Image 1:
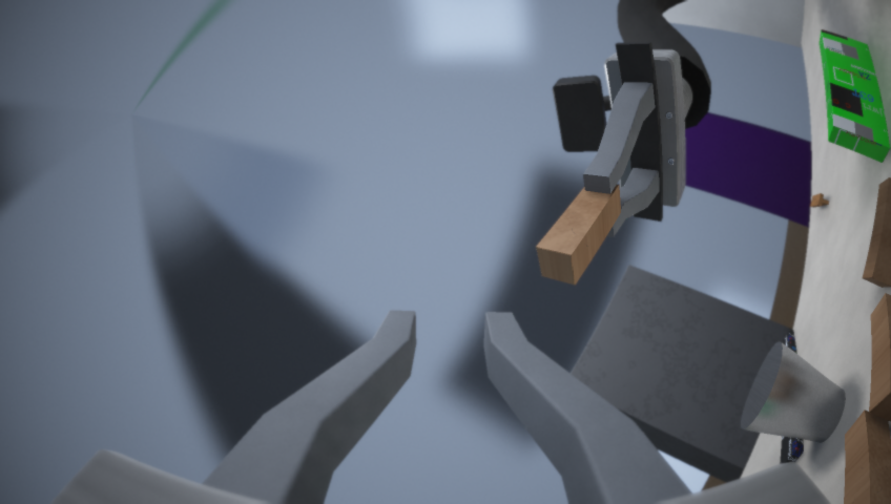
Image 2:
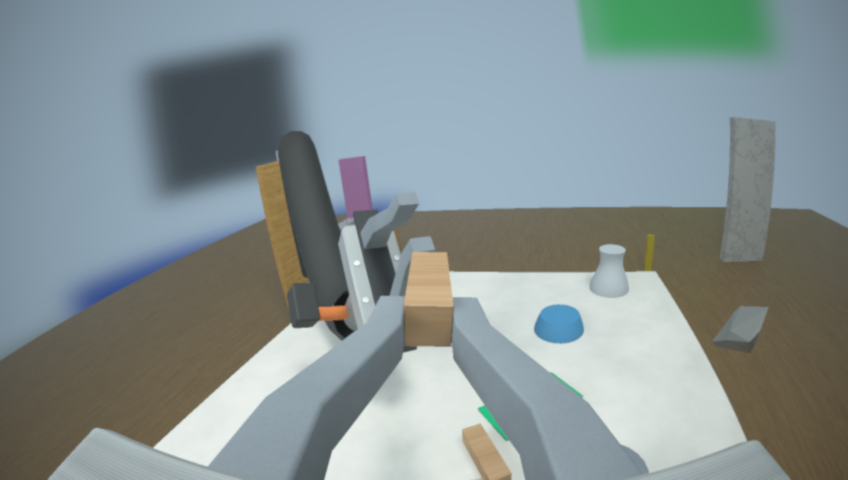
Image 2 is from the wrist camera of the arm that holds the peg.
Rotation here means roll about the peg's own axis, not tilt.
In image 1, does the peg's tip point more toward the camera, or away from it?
toward

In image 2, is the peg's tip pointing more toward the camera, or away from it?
away
